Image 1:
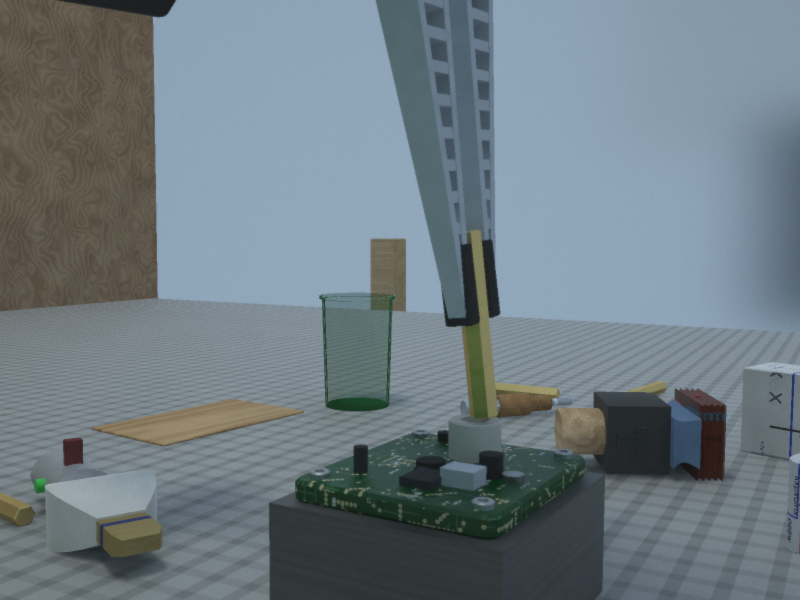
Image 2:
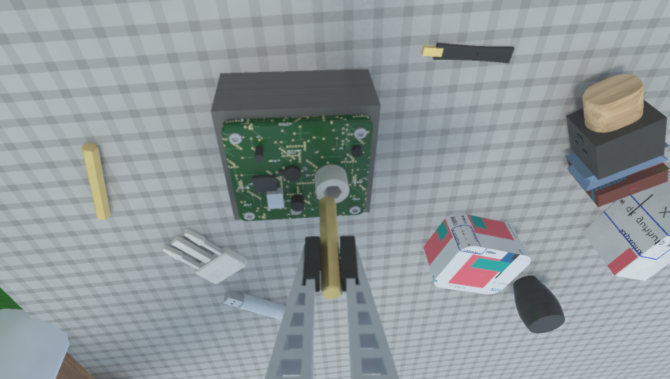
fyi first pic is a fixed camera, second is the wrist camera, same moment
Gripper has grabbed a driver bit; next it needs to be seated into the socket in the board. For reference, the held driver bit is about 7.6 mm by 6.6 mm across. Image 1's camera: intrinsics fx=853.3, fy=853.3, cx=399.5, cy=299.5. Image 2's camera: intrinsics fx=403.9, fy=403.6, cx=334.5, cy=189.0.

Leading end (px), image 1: x=484, y=417
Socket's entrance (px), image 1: x=475, y=419
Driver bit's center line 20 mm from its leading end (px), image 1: x=477, y=343
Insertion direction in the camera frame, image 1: [0.00, 1.00, 0.08]
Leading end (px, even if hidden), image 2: x=327, y=201
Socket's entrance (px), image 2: x=332, y=192
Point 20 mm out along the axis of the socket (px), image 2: x=337, y=226
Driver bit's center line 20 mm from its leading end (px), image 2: x=329, y=232
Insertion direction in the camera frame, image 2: [-0.10, -0.67, 0.74]
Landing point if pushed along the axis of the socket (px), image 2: x=327, y=199
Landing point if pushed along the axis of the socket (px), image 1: x=484, y=422
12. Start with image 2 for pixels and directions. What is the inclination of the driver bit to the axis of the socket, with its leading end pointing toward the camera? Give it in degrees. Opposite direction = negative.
-5.6
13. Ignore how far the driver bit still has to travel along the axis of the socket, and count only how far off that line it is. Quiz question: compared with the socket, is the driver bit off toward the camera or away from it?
Away from it
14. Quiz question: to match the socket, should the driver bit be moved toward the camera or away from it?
Toward it
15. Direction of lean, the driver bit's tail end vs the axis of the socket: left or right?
Left
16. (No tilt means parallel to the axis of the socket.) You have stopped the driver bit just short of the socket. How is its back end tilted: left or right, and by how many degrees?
Left, 2.4°
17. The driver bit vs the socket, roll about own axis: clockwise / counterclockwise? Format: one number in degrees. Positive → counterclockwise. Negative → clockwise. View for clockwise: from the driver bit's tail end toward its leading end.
-17.2
